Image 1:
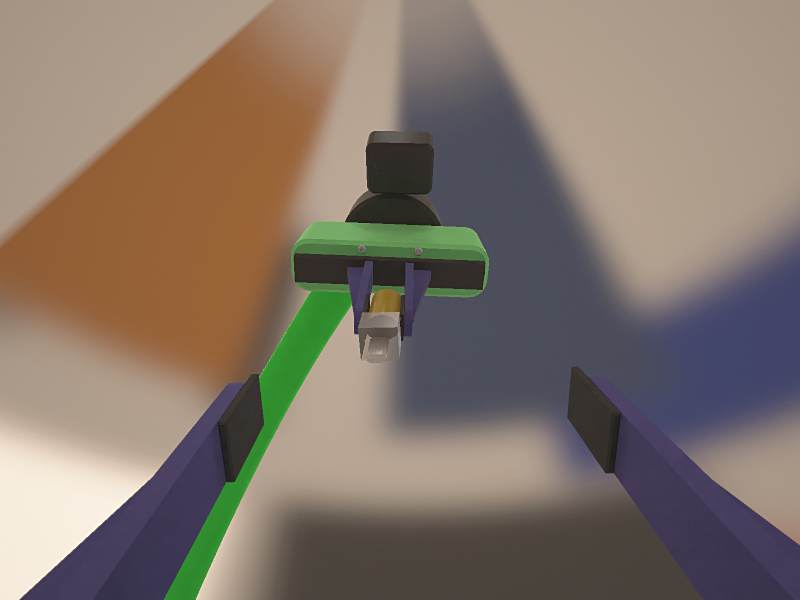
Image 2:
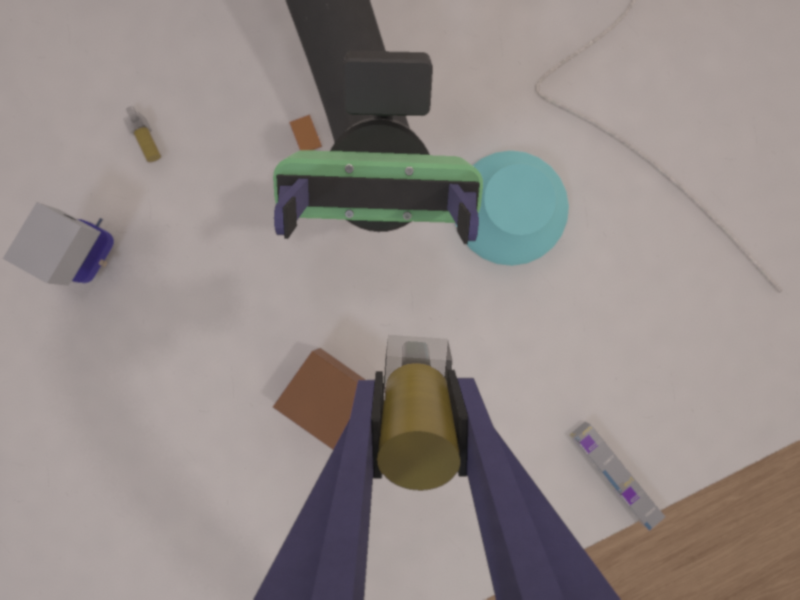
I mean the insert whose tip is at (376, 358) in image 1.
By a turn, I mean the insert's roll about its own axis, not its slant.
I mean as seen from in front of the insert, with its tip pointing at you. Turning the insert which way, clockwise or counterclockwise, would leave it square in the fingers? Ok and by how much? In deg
Clockwise, 5 deg
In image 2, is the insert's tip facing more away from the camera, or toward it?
Away
